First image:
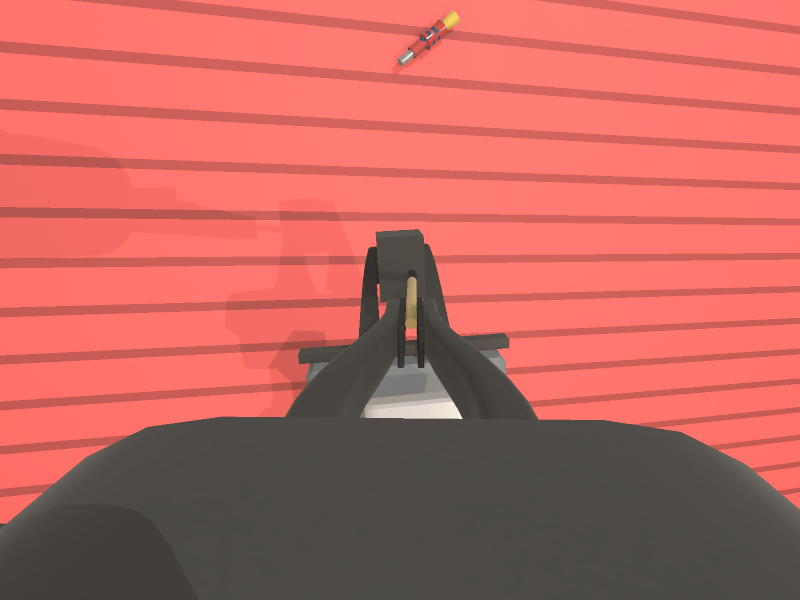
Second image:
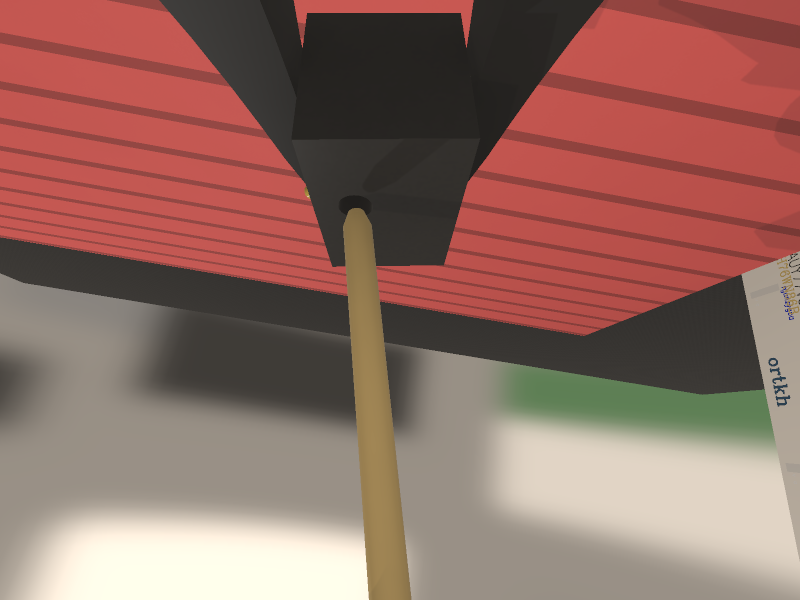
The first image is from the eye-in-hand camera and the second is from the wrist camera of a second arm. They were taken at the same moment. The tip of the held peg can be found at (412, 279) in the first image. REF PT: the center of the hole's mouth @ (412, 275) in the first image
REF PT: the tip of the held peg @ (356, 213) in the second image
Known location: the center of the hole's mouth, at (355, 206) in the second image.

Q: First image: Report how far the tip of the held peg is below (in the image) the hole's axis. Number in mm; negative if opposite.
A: 1.7
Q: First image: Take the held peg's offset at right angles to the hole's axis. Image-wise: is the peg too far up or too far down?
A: Too far down
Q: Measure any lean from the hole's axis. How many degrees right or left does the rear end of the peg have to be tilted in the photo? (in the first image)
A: 5° right.
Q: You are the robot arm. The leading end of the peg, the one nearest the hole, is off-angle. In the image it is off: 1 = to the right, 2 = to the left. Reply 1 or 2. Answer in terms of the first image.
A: 1
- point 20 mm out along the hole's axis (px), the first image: (416, 284)
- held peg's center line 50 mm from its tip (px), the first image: (411, 309)
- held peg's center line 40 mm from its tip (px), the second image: (384, 539)
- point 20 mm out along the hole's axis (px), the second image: (352, 333)
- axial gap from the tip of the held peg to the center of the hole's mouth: 2.4 mm
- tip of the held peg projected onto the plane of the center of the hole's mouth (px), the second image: (356, 199)
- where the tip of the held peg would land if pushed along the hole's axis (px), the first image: (411, 278)
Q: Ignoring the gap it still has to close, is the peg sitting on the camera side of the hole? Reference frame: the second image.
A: Yes
